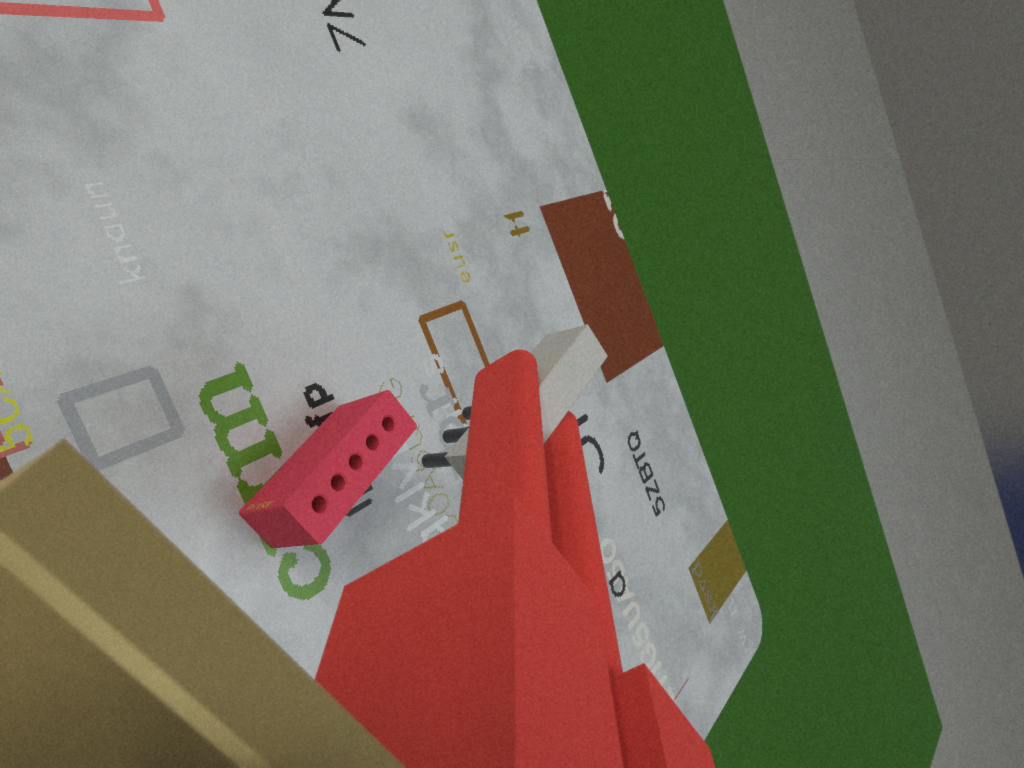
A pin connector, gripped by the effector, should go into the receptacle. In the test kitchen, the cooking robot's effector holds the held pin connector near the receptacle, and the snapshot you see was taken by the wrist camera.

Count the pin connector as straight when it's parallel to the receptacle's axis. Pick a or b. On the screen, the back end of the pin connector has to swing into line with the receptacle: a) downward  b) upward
b

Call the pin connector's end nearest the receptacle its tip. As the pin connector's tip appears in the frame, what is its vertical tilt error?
Tip tilted up

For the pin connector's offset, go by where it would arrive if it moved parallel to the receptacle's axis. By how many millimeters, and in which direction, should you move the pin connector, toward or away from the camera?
2 mm toward the camera

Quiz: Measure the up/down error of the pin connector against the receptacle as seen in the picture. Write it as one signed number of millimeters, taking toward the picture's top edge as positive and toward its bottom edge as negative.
+5 mm

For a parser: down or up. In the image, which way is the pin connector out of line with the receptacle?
up

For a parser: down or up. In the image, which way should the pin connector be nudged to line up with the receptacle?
down

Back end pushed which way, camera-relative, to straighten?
Away from the camera.

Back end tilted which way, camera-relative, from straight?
Toward the camera.

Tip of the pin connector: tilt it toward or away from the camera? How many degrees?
Toward, 5°
